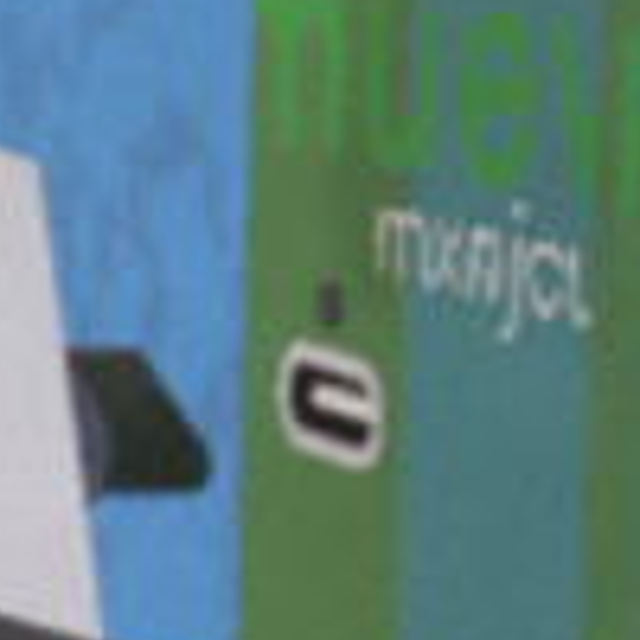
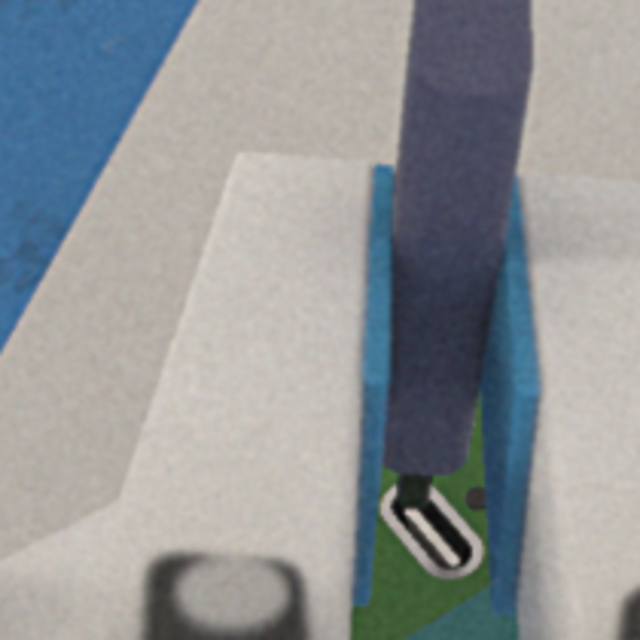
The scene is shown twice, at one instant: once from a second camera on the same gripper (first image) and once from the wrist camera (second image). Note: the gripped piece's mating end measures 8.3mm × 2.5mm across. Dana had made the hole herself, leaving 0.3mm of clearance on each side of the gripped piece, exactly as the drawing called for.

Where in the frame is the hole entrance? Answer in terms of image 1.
[330, 404]
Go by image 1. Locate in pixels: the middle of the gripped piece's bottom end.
[166, 419]
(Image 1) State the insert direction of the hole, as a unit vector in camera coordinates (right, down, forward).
[0.96, -0.05, 0.29]
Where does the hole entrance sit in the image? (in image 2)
[431, 529]
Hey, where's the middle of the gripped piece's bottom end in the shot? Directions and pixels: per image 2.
[414, 461]
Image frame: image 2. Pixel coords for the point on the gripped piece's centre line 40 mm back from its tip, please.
[461, 111]
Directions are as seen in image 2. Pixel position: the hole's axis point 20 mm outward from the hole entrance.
[396, 341]
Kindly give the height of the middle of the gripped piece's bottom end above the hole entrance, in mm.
8 mm
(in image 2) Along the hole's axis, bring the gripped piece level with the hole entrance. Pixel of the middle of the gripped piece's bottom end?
[427, 531]
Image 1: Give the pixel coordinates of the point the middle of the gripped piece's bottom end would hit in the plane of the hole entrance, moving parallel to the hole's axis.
[330, 411]
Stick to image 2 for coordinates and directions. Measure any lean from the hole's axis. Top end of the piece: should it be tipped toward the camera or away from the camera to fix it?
away
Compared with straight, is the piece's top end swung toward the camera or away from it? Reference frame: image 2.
The top end is swung toward the camera.
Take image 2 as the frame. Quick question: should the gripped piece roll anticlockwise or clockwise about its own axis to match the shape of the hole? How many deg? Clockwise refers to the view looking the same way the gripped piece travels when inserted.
Anticlockwise, 35.0°
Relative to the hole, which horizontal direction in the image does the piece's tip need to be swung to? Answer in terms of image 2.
Right
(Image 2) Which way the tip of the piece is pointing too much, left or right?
It points too much to the left.
